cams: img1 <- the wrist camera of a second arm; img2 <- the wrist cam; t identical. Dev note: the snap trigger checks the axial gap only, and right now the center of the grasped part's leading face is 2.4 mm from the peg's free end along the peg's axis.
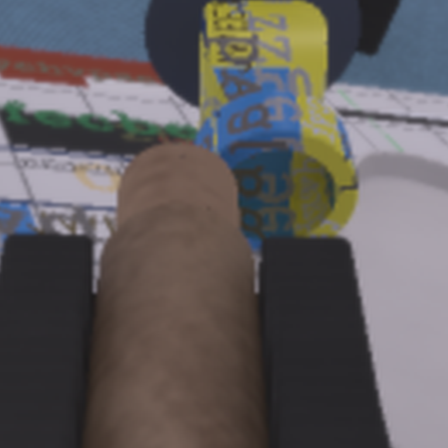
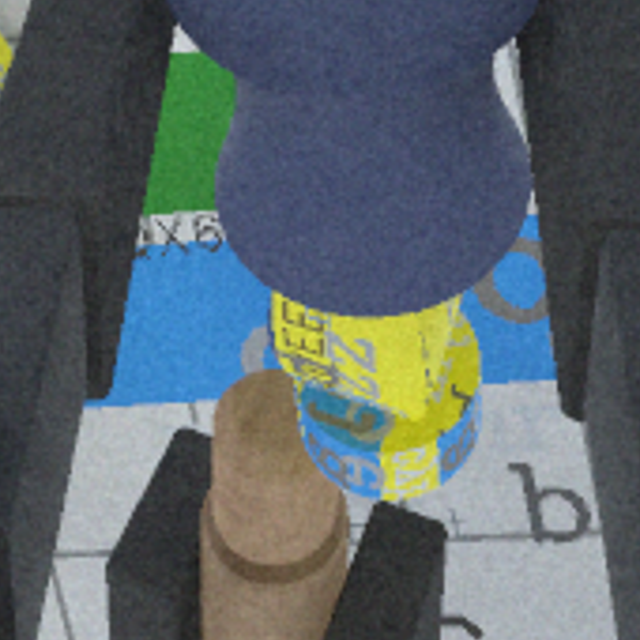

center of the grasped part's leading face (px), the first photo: [277, 196]
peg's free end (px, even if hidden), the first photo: [177, 185]
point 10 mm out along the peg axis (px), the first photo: [177, 142]
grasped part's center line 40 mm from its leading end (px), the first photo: [250, 18]
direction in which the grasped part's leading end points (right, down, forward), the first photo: [0.03, 0.51, -0.86]
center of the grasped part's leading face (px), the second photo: [389, 408]
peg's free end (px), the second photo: [276, 410]
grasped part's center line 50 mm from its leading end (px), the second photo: [364, 74]
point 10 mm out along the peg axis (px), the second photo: [276, 343]
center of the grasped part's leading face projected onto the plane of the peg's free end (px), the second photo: [389, 424]
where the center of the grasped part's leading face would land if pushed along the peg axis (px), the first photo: [278, 207]
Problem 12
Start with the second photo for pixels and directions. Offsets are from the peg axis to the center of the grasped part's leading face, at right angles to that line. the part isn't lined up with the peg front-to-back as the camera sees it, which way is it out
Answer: forward, toward the camera
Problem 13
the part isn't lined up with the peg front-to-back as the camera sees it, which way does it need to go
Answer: back, away from the camera
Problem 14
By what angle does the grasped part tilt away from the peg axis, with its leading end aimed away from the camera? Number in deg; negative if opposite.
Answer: 5.9
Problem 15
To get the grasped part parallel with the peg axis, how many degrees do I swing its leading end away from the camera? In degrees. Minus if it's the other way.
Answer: -5.9
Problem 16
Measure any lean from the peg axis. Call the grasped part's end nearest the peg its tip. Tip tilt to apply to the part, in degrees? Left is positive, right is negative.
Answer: +4.6°
